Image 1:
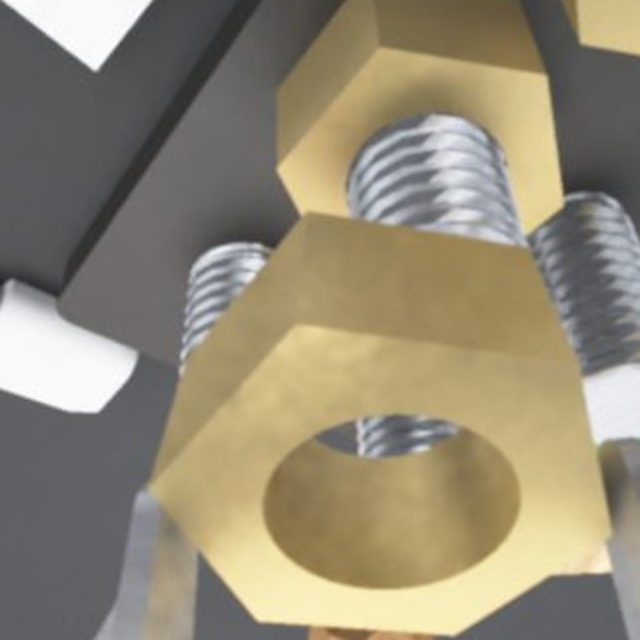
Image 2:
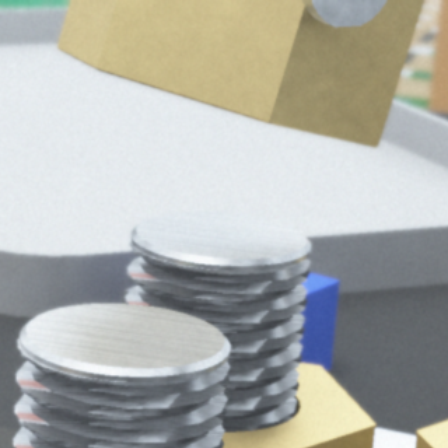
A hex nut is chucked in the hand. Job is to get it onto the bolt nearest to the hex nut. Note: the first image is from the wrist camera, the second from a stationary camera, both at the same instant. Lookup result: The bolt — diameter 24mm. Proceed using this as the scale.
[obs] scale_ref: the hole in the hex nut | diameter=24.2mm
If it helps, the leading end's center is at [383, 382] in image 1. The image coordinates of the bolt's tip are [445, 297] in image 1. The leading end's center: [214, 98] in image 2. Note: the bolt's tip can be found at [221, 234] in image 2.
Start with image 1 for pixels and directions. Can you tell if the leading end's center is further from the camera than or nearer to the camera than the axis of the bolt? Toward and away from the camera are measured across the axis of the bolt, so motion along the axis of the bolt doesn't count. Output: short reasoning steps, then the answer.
Image 1: leading end at [383, 382], bolt at [445, 297]
Image 2: leading end at [214, 98], bolt at [221, 234]
Let g be the gap along the axis, d the offset away from image 1's camera, and s the offset to the right in image 1
s ≈ -9.0 mm
In image 1 it looks 8.2 mm out along the axis: 0.73 g + 0.68 d + 0.05 s = 8.2
In image 2 it looks 17.4 mm out along the axis: 0.96 g - 0.16 d - 0.22 s = 17.4
Solving: g = 15.4 mm, d = -3.8 mm
=> Nearer
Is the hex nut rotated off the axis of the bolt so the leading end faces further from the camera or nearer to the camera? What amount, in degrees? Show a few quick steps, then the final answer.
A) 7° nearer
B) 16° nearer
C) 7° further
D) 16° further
If it were straight, the hex nut would be seen about 53° from end-on
It's seen about 37° from end-on
Its rear end leans 53 - 37 = 16° nearer to the camera, so its leading end points further from the camera
=> D
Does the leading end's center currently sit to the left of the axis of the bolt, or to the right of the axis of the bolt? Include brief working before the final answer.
Leading end at [383, 382], bolt at [445, 297]
Gap along the axis ≈ 15.4 mm
Pushed straight on, it lands at [374, 286]
Its miss has a component of 69.4 px to the left
Scale that way ≈ 7.73 px/mm
Offset = 69.4 / 7.73 = 9.0 mm
=> Left
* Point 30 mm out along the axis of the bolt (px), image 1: [480, 498]
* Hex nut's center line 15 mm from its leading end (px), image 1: [389, 473]
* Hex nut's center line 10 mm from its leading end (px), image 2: [236, 23]
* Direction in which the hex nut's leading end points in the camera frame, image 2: [-0.28, 0.94, 0.19]
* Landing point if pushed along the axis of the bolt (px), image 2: [205, 213]
